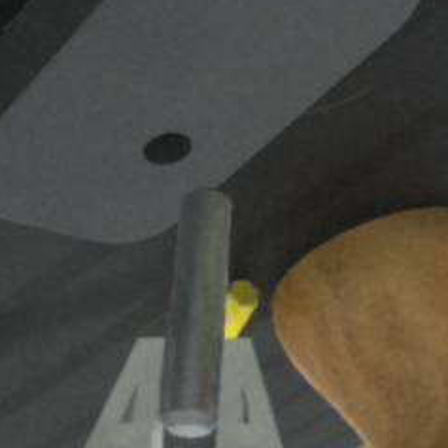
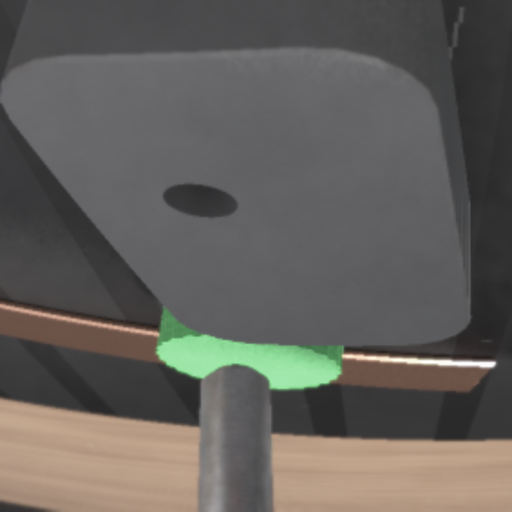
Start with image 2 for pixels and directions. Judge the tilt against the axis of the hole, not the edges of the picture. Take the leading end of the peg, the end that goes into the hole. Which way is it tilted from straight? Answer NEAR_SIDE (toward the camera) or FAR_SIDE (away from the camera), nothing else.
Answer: FAR_SIDE

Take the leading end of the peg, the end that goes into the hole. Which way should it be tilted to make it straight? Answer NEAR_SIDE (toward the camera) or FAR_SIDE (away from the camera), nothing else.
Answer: NEAR_SIDE

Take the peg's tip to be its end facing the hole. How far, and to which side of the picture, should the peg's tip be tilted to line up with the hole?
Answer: 6° to the right

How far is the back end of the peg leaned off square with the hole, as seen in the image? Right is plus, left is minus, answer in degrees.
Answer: 6°

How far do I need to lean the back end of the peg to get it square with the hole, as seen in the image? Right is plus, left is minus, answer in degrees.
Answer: -6°

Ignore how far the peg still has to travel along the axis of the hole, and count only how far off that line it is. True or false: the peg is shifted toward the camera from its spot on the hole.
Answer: False

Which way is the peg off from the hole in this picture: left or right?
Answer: right

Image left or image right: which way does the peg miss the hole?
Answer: Image right
